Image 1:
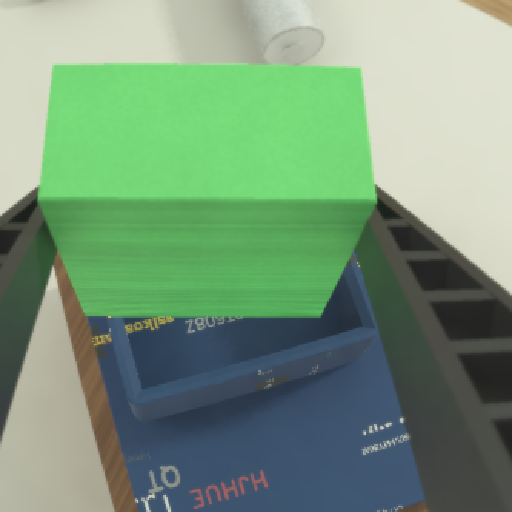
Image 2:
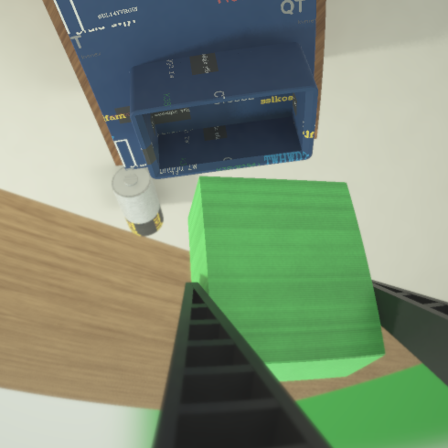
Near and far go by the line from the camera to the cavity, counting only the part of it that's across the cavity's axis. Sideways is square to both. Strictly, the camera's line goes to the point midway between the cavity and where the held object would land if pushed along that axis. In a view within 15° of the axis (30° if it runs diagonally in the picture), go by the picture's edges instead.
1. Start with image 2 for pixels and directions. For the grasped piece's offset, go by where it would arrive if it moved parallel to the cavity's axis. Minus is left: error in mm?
8.4 mm

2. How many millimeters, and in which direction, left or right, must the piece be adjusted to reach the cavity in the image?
8.4 mm, left

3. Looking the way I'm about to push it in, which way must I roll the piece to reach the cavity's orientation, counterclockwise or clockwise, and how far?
Counterclockwise, 16°.

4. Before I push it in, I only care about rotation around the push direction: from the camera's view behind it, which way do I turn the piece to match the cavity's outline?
Counterclockwise

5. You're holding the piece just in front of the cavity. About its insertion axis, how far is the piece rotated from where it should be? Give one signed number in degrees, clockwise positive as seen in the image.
+16°
